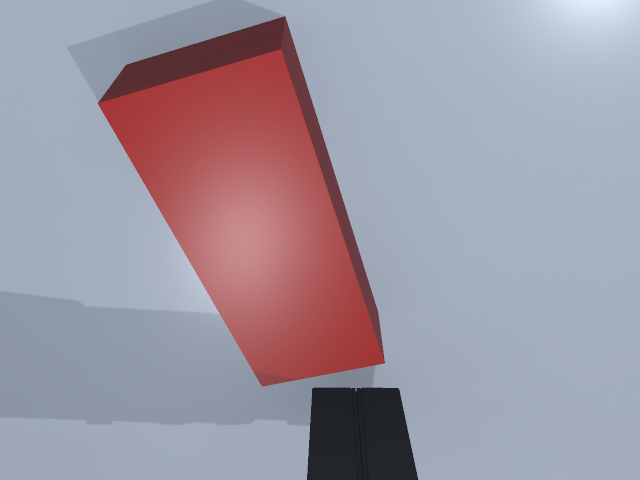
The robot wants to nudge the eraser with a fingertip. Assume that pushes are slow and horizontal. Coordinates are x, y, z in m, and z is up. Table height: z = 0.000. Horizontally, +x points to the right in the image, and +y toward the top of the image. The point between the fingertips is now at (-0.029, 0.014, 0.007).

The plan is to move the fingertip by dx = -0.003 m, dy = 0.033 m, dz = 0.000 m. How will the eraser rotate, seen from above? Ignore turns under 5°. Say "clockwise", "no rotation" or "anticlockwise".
anticlockwise

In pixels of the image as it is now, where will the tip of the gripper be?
(343, 308)

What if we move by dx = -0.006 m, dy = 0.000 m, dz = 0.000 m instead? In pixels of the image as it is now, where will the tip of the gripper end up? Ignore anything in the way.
(323, 422)
